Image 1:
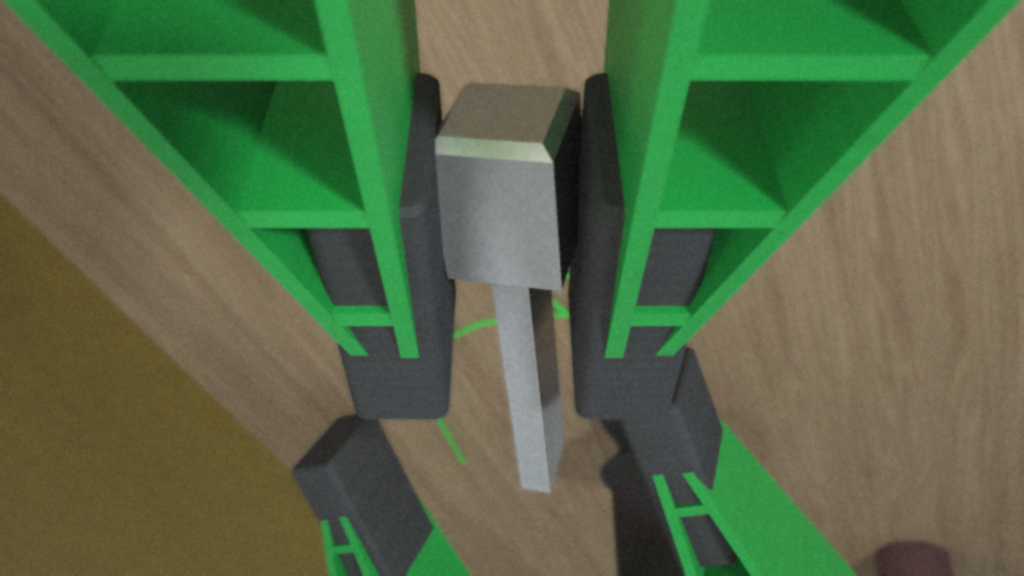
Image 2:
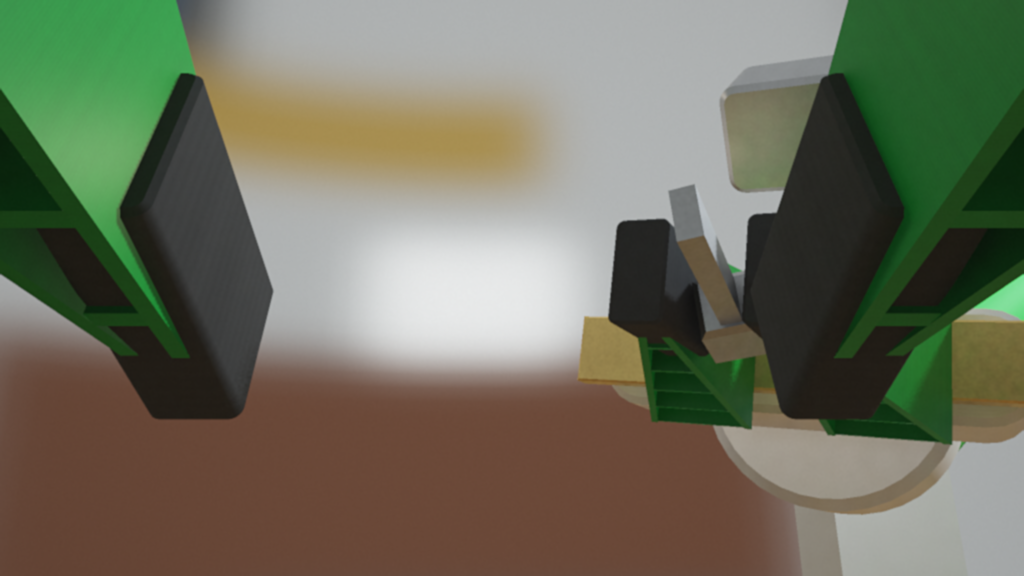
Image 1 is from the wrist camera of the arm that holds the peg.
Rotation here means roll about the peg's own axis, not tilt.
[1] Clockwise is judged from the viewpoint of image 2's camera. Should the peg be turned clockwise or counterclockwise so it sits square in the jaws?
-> Clockwise
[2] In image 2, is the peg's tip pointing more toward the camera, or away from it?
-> Toward
